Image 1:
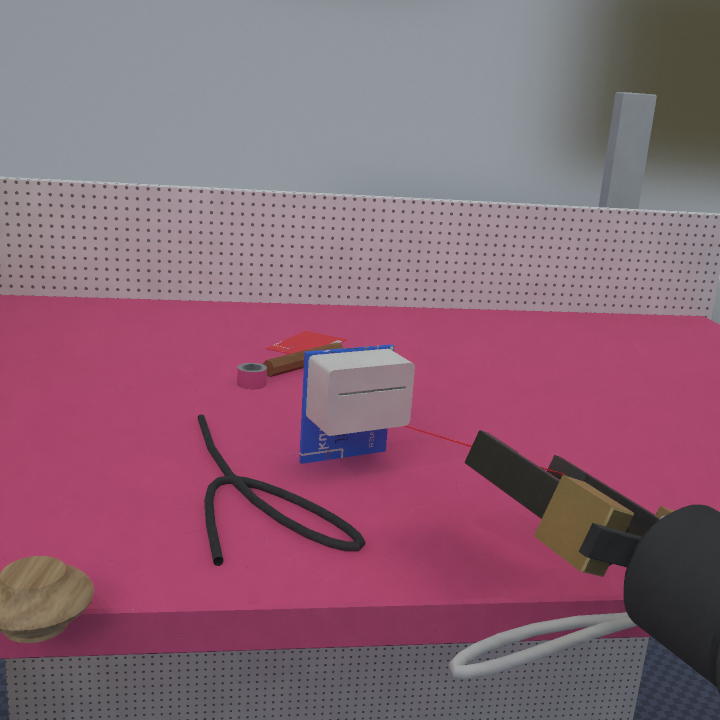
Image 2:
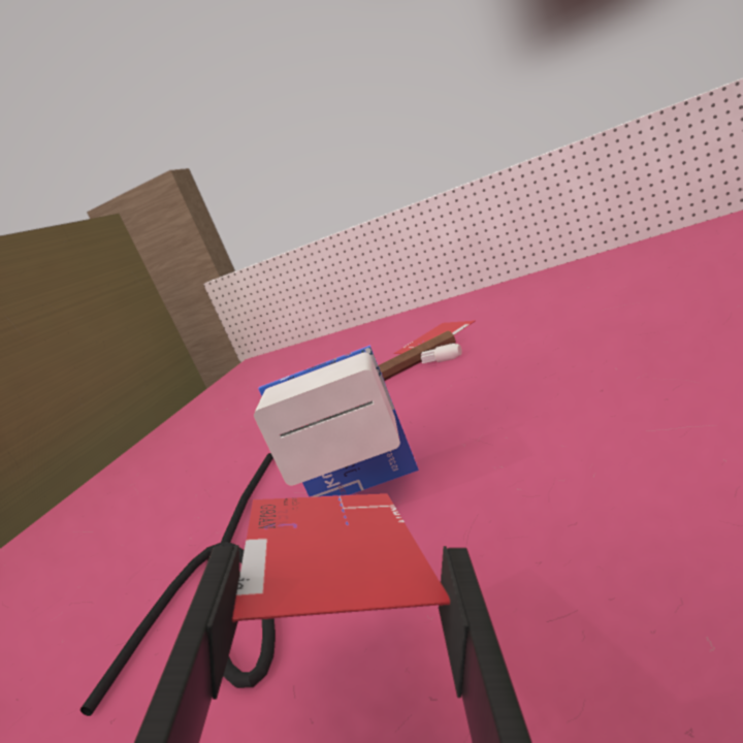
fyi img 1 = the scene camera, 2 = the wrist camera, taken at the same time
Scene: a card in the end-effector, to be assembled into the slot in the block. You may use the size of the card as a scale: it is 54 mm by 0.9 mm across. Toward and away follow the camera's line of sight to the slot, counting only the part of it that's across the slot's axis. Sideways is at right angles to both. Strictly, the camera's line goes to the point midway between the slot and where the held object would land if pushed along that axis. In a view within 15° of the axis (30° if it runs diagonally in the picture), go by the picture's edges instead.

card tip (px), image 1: (434, 434)
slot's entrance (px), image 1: (373, 391)
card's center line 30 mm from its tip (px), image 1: (467, 444)
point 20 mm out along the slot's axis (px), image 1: (386, 400)
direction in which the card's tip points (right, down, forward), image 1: [-0.62, -0.15, 0.77]
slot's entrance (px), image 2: (326, 419)
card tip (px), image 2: (321, 497)
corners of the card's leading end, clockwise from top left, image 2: (256, 499), (383, 493), (383, 495), (256, 501)
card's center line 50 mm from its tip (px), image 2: (332, 549)
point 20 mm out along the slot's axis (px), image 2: (324, 434)
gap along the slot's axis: 81.8 mm
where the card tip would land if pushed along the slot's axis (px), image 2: (329, 420)
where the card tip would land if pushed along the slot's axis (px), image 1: (375, 392)

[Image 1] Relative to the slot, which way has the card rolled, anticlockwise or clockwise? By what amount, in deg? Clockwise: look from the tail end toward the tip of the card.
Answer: clockwise, 22 degrees

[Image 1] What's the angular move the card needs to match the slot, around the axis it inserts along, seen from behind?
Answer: 22 degrees counterclockwise

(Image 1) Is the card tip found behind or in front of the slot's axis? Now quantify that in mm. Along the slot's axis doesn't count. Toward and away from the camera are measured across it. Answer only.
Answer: behind, 2.0 mm

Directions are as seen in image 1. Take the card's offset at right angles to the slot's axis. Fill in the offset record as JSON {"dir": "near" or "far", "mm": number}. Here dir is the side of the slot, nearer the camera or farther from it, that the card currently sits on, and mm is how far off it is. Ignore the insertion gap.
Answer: {"dir": "far", "mm": 2.0}

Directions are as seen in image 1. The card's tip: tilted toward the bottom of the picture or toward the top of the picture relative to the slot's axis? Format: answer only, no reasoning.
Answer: down

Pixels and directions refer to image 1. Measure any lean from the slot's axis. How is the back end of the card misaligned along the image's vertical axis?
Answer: Tilted up

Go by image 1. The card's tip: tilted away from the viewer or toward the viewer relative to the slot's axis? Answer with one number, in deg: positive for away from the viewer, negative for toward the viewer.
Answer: -4

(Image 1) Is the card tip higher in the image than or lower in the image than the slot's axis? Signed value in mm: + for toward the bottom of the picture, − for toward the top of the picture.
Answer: 0.1
